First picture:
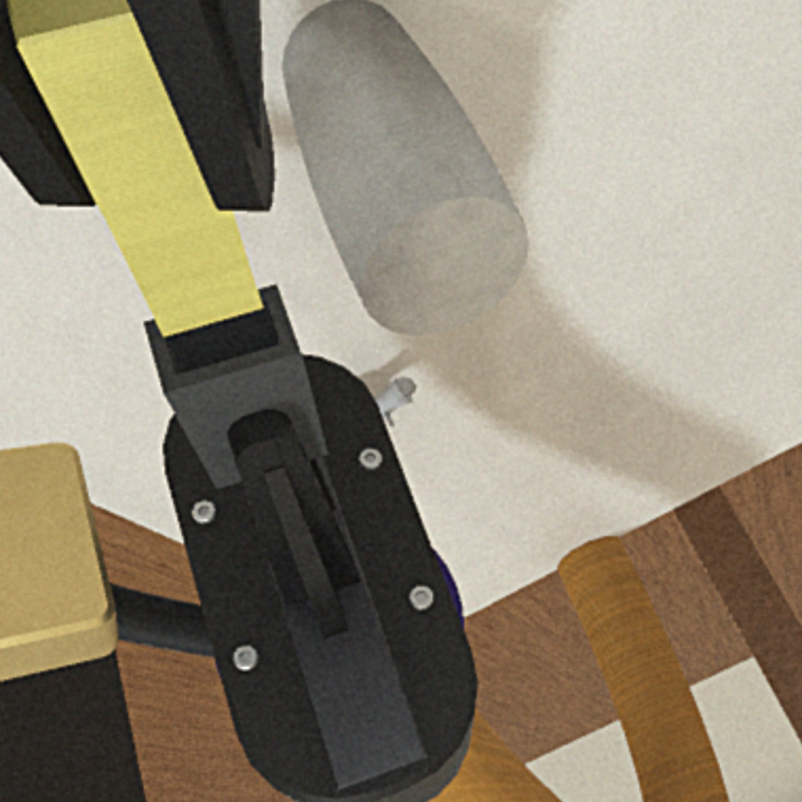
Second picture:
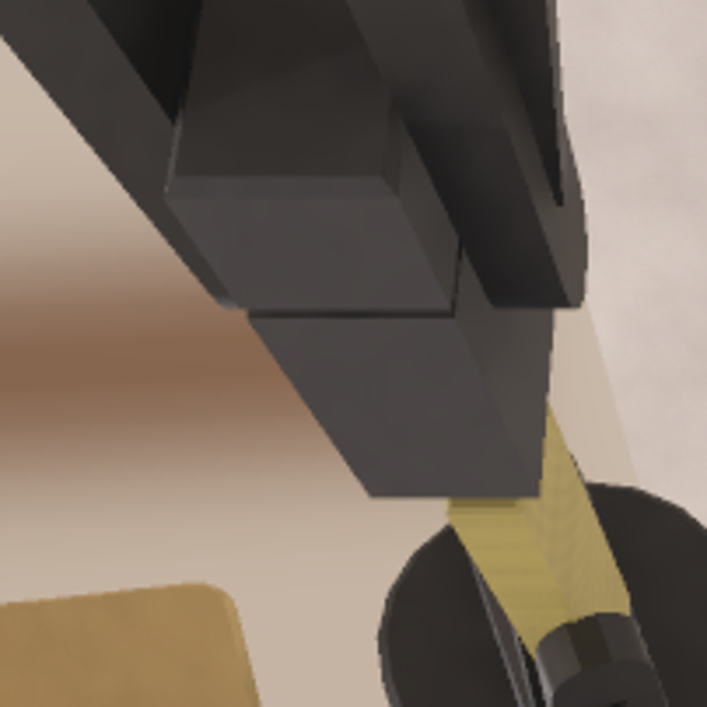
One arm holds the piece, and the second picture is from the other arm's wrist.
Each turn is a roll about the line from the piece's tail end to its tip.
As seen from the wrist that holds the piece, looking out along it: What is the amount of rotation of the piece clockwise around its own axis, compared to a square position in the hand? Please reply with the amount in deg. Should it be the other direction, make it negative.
-21
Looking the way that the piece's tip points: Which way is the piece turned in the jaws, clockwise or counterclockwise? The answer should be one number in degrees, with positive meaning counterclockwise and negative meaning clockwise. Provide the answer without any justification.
21
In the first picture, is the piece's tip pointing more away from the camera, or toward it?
away
